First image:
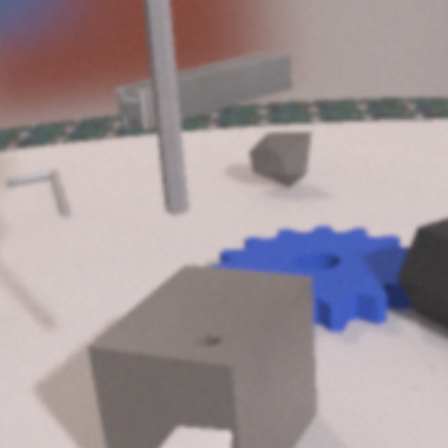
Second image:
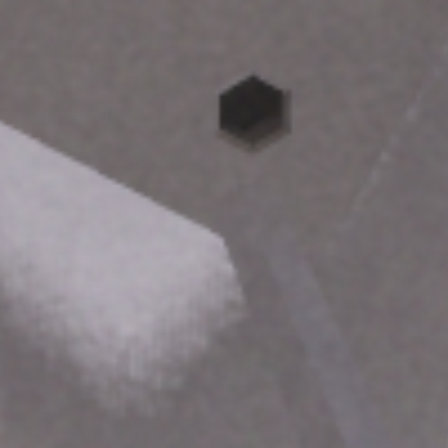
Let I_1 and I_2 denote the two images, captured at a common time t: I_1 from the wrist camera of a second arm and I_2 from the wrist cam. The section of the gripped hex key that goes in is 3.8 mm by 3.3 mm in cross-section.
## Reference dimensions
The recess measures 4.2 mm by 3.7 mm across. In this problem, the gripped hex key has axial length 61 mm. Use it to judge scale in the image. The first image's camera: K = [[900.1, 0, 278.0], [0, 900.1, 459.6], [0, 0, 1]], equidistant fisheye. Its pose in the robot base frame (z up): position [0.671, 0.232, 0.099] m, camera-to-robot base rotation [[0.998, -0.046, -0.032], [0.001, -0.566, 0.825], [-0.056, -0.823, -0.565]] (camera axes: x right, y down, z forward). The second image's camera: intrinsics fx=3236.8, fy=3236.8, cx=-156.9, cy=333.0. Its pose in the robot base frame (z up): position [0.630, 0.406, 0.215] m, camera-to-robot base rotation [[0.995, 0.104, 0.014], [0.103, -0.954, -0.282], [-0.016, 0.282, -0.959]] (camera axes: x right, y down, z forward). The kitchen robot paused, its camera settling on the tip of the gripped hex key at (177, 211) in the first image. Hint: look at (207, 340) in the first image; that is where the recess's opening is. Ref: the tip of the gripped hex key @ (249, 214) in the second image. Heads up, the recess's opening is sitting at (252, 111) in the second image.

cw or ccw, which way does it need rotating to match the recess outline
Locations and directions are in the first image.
cw
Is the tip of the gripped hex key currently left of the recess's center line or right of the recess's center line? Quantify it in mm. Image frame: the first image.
left, 2.6 mm
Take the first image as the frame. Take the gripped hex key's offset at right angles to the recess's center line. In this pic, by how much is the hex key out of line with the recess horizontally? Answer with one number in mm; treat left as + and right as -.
+2.6 mm
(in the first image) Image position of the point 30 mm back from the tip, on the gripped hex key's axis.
(158, 25)
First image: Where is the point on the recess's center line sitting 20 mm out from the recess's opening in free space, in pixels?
(196, 229)
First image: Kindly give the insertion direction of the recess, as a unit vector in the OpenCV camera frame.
[0.06, 0.82, 0.56]
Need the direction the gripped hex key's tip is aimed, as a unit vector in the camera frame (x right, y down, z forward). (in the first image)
[0.06, 0.82, 0.56]
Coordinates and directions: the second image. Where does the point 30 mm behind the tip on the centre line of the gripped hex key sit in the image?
(323, 390)
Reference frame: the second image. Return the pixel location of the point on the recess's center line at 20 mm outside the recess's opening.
(293, 195)
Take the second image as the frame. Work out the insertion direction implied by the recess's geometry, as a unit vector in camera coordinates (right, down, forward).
[0.02, -0.28, 0.96]
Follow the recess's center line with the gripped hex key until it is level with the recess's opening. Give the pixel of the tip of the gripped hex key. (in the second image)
(207, 114)
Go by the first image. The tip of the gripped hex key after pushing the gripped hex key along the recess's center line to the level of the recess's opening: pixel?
(192, 342)
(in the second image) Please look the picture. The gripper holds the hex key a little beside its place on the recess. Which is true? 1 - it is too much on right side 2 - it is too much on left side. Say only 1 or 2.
2
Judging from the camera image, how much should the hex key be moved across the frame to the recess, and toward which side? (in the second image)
2.6 mm toward the right
